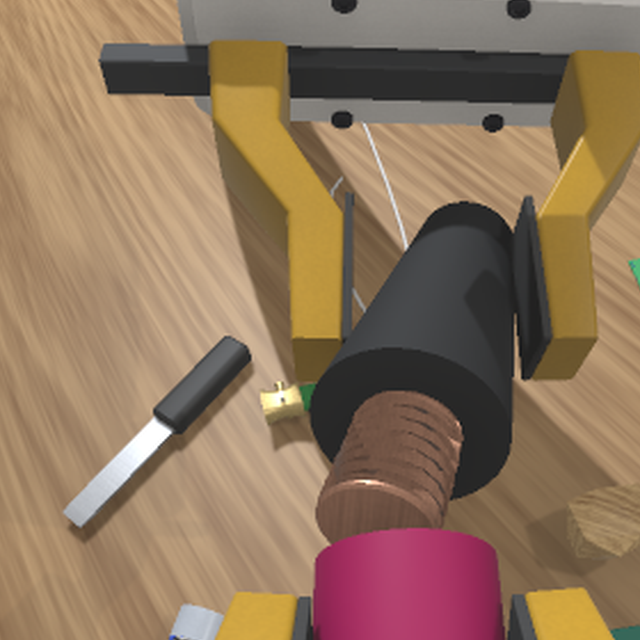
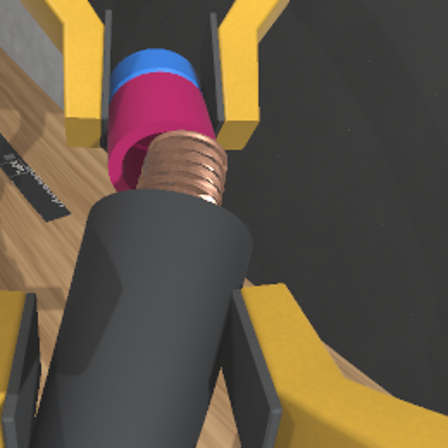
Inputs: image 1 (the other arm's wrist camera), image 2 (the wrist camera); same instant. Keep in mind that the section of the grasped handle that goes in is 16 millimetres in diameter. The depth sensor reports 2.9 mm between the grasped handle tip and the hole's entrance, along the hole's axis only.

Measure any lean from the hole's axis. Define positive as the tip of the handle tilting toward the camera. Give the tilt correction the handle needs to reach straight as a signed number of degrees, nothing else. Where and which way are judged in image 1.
-17
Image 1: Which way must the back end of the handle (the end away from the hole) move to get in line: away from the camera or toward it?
Toward it
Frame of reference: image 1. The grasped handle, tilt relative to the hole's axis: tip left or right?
left
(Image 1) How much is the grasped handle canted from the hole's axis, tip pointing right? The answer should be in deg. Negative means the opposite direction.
-14
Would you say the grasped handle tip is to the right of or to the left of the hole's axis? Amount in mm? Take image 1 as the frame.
4 mm left
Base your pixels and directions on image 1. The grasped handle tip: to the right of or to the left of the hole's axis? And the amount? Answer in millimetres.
4 mm left
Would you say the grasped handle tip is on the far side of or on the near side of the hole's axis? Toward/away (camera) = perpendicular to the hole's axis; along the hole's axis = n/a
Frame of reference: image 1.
near side
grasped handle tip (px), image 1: (375, 529)
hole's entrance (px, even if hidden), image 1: (406, 565)
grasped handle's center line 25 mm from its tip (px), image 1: (416, 405)
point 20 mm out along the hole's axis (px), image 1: (401, 434)
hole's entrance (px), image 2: (164, 167)
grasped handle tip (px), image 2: (188, 155)
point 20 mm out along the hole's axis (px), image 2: (174, 234)
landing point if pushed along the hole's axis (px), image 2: (186, 146)
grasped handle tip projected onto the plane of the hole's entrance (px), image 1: (375, 550)
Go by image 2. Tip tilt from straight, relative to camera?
13° toward the camera.
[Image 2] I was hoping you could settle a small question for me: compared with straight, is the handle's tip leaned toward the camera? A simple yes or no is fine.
Yes
